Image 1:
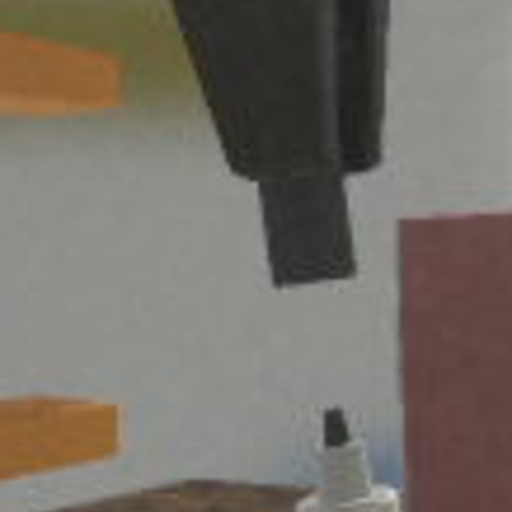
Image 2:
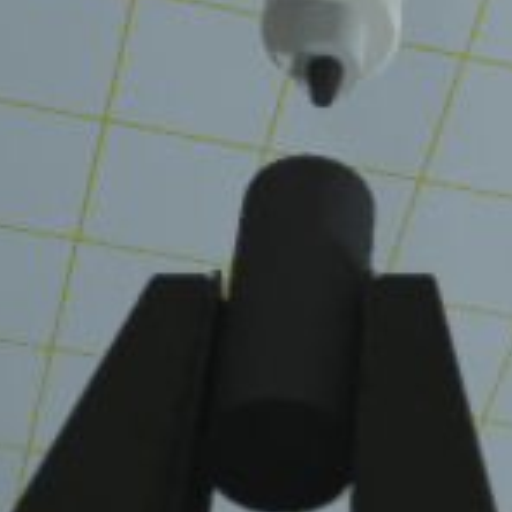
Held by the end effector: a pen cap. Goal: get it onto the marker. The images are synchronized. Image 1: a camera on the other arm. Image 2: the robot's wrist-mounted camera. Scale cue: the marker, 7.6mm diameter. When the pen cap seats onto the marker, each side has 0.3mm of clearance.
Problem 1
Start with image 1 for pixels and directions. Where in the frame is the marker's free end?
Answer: (333, 409)
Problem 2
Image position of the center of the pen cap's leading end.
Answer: (315, 282)
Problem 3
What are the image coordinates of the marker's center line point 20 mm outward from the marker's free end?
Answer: (313, 268)
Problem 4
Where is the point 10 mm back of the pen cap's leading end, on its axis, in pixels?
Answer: (305, 211)
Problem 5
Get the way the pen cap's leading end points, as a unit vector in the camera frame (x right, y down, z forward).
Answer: [0.14, 0.99, 0.01]
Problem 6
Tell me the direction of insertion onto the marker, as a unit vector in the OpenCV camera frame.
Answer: [0.14, 0.99, 0.01]
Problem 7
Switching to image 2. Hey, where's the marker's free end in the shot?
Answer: (322, 98)
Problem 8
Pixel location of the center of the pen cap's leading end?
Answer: (309, 207)
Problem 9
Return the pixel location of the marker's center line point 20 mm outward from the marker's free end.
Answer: (307, 221)
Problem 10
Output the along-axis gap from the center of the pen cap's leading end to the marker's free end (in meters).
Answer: 0.018
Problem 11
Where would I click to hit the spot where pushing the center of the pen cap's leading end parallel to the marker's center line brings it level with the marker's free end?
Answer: (322, 98)
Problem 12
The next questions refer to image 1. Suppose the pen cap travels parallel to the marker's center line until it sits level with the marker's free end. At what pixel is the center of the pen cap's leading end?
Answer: (333, 409)
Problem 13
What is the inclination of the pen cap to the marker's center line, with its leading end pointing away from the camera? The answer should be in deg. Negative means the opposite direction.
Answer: 0.0
